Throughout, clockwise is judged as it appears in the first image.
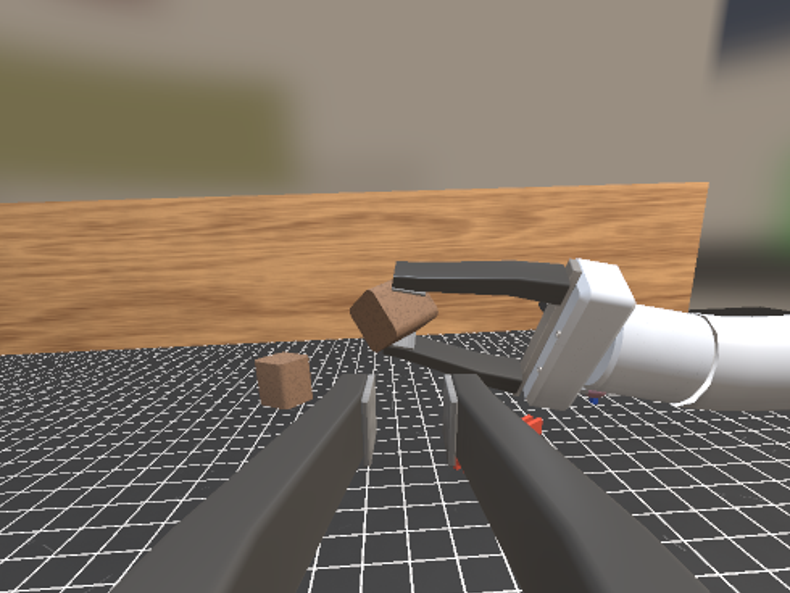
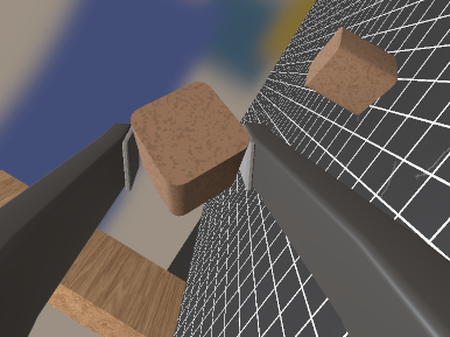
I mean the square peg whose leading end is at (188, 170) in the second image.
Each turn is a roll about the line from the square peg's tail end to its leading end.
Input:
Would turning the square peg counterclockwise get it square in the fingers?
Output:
yes
